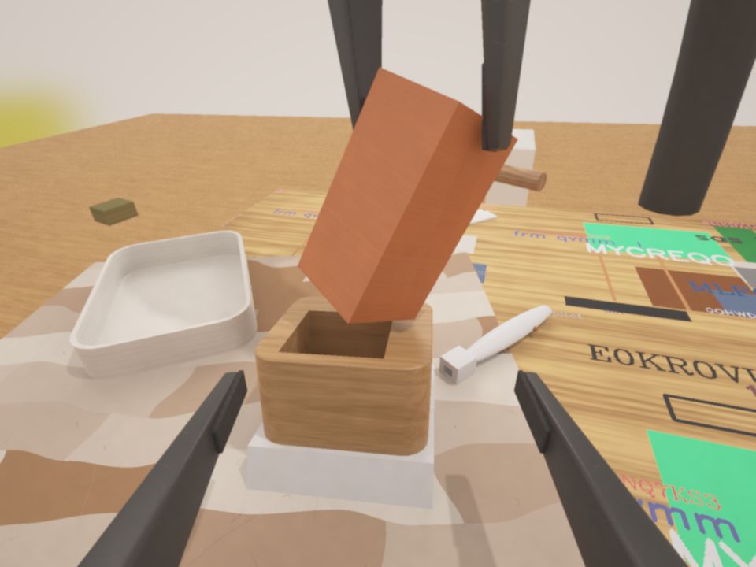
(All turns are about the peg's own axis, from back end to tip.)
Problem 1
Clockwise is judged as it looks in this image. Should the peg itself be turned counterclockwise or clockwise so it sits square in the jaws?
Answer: counterclockwise
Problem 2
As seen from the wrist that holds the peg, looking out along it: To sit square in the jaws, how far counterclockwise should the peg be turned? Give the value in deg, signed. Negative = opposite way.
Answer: 3
